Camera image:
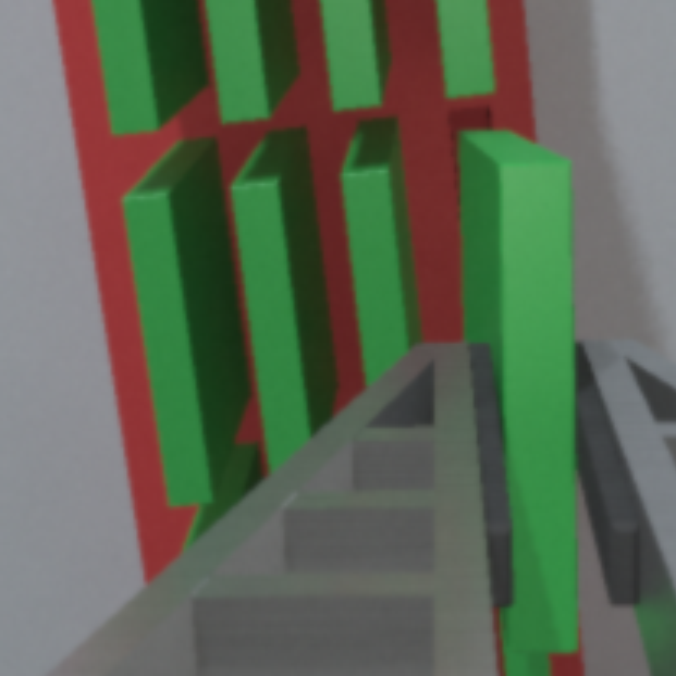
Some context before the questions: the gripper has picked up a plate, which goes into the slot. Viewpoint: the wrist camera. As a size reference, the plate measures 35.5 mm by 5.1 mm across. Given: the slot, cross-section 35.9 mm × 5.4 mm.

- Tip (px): x=485, y=290
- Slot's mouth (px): x=482, y=242
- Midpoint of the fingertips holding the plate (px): x=525, y=371
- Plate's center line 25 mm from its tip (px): x=500, y=324
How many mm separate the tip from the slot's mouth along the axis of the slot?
Hard to tell from nearly end-on: about 17 to 40 mm. A side view would help.
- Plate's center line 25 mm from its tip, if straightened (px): x=493, y=353
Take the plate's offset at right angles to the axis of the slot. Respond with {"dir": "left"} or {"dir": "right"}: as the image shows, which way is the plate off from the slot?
{"dir": "left"}
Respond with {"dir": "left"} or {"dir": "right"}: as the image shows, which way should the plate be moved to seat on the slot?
{"dir": "right"}
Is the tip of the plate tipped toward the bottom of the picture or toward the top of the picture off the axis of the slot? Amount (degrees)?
6.6 deg down
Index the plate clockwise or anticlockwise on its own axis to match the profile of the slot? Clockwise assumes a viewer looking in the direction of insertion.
Anticlockwise
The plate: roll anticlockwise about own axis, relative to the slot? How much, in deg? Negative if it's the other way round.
-4.6
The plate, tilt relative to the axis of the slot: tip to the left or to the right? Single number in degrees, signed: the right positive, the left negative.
-1.4
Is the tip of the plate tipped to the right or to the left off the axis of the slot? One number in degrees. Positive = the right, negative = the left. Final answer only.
-1.4
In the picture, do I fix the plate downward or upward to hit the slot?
Fix it downward in the picture.
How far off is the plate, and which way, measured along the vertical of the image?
1.8 mm toward the top
